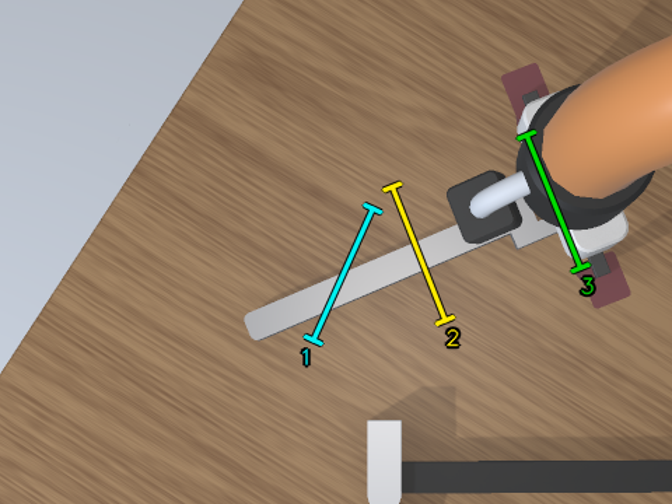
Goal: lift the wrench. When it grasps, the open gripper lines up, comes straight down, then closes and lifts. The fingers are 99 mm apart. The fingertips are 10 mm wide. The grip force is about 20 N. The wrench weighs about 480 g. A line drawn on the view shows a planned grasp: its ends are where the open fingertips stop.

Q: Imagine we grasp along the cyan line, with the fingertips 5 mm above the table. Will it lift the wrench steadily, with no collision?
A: No
